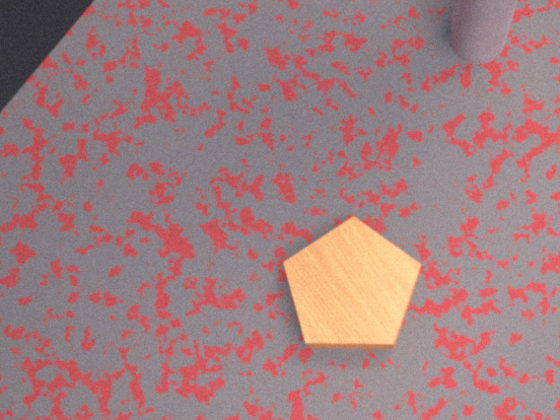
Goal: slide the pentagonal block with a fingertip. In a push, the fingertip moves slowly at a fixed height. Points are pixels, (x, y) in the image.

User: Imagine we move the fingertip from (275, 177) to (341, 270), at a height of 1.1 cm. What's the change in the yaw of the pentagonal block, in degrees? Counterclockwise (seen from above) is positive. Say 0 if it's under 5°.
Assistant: 0

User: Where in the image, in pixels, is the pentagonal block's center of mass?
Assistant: (352, 289)

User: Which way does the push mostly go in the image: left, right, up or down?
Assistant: down
